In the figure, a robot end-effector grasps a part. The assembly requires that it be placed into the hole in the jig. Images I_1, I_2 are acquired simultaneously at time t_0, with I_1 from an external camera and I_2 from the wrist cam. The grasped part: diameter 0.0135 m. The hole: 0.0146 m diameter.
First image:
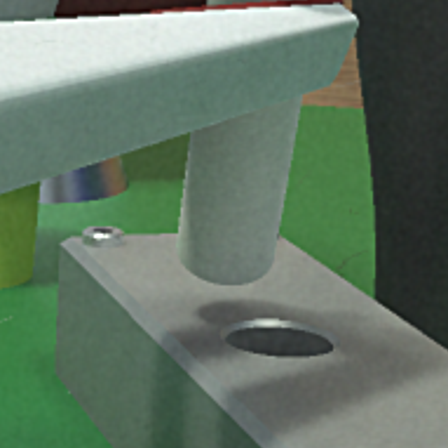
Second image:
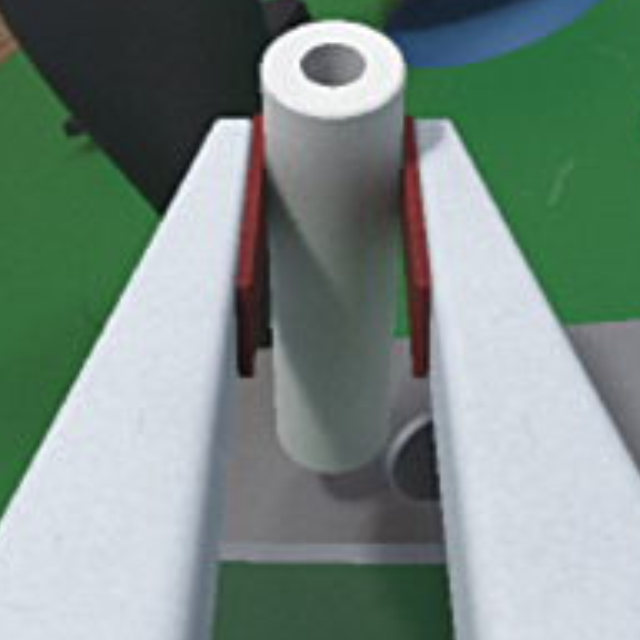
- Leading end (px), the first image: (225, 250)
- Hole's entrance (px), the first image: (279, 337)
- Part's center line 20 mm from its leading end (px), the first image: (242, 139)
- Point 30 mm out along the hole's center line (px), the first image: (294, 117)
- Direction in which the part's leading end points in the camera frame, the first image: [-0.07, 0.77, 0.63]
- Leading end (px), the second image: (333, 422)
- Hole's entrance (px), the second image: (446, 448)
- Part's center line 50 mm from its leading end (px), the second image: (333, 118)
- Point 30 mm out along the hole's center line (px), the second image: (346, 253)
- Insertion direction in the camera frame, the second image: [0.40, 0.86, 0.32]
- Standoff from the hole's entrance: 0.96 cm
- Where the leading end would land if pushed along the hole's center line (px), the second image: (365, 481)
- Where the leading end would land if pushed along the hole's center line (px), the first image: (221, 318)

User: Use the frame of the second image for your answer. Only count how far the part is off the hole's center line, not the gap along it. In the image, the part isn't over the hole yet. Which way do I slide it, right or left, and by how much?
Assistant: Right, 10.4 mm

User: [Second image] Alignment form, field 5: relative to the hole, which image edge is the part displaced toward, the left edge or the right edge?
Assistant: Left edge

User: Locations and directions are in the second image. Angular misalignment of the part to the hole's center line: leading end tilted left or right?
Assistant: Left

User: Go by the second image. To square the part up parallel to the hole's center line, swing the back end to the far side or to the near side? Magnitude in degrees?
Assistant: Far side, 23 deg

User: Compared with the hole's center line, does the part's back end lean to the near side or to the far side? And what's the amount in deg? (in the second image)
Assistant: Near side, 23 deg

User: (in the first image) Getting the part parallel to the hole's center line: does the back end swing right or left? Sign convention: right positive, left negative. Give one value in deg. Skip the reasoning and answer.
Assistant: -4

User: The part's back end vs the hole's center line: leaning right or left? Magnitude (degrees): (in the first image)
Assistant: Right, 4 deg
